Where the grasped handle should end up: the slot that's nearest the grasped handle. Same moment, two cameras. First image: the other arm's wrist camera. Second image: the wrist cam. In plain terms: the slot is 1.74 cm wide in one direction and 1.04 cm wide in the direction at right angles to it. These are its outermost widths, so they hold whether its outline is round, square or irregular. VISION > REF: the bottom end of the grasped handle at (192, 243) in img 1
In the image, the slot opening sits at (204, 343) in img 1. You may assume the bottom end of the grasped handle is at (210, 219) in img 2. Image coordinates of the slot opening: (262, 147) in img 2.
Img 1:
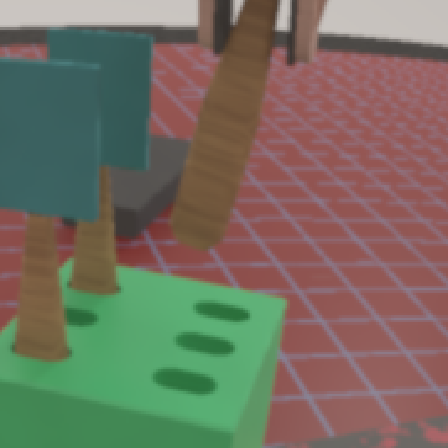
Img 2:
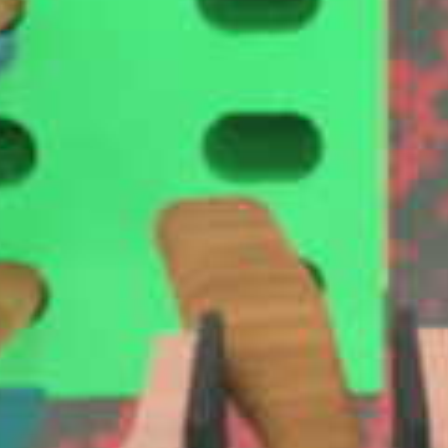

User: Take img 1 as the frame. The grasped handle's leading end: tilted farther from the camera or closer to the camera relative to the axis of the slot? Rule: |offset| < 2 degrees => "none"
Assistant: farther
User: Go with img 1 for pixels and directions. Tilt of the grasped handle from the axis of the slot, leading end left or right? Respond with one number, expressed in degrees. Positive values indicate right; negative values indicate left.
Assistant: -10
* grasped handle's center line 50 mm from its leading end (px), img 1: (243, 68)
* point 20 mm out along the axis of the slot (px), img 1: (211, 280)
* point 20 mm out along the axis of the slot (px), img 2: (257, 181)
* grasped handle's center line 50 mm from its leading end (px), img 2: (275, 359)
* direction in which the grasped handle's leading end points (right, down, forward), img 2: [-0.18, -0.35, 0.92]
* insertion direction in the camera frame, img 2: [0.01, -0.36, 0.93]
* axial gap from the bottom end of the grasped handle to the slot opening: 30.8 mm
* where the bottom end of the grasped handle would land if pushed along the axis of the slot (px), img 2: (224, 162)
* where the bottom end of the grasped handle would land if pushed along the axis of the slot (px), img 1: (183, 343)
